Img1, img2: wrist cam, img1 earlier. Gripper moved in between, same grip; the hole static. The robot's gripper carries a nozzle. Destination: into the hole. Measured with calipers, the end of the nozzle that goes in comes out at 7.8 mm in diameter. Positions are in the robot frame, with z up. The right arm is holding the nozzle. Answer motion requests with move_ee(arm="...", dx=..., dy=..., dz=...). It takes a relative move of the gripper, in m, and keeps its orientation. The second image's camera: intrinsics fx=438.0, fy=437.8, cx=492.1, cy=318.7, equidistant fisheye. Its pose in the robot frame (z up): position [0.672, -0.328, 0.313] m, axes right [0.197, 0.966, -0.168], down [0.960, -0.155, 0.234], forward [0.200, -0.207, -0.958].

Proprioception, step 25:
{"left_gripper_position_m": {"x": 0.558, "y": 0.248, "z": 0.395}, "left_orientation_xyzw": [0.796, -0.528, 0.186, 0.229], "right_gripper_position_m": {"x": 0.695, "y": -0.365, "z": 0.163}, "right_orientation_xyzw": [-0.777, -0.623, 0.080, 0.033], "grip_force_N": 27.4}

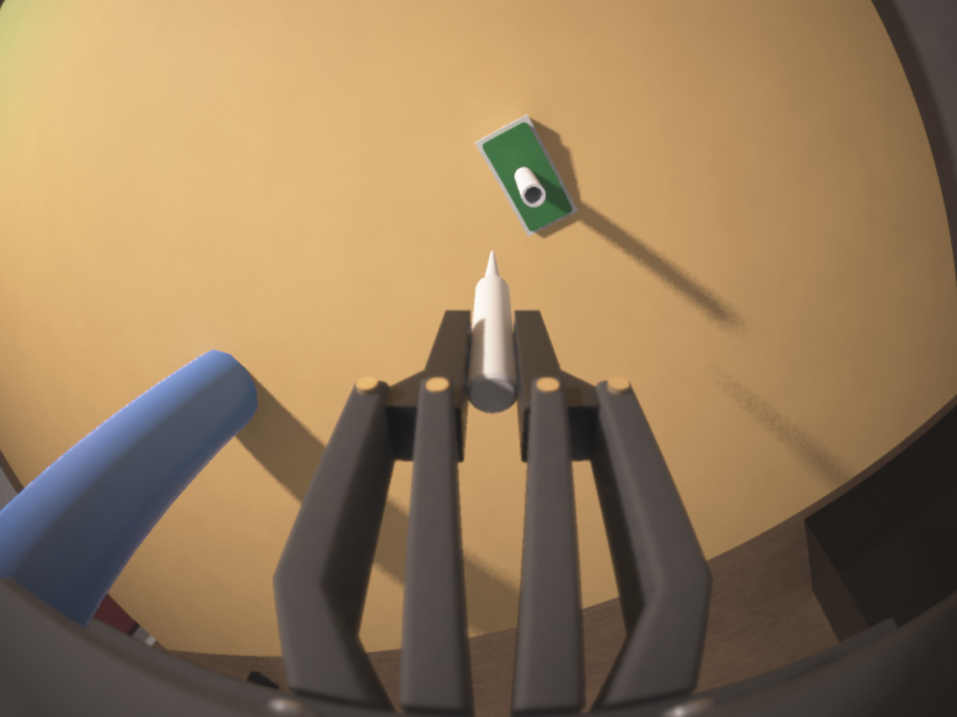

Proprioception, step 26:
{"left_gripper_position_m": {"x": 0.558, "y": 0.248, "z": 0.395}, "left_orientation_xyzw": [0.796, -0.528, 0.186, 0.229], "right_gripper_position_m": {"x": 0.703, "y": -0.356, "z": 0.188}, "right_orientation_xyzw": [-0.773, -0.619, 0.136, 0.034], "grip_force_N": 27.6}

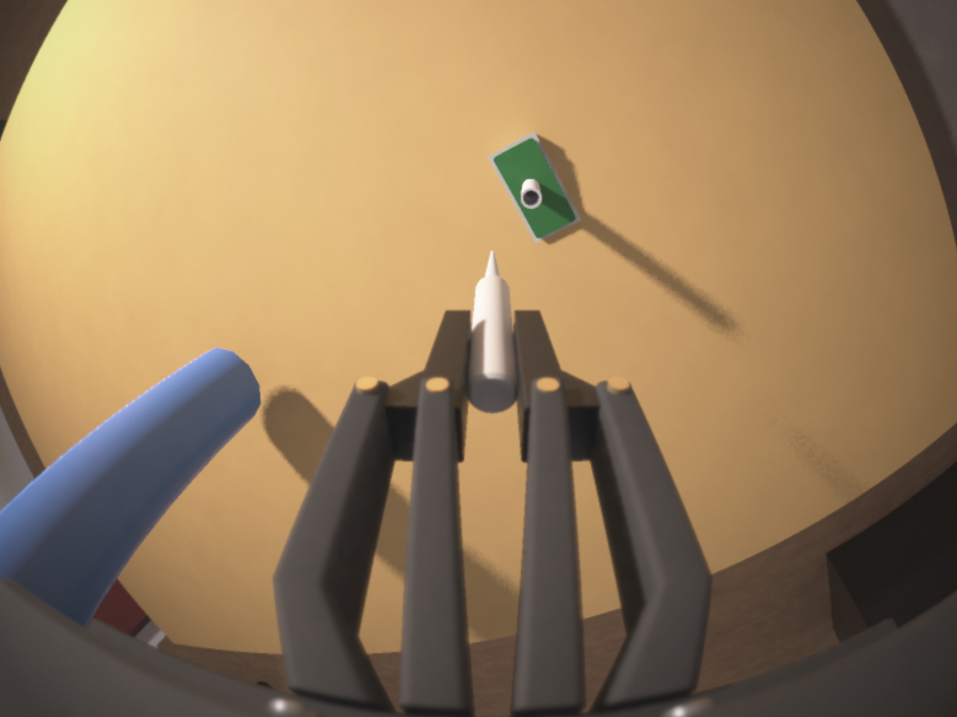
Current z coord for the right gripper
0.188
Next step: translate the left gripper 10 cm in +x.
move_ee(arm="left", dx=0.100, dy=0.000, dz=0.000)
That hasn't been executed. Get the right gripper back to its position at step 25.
move_ee(arm="right", dx=-0.008, dy=-0.009, dz=-0.025)
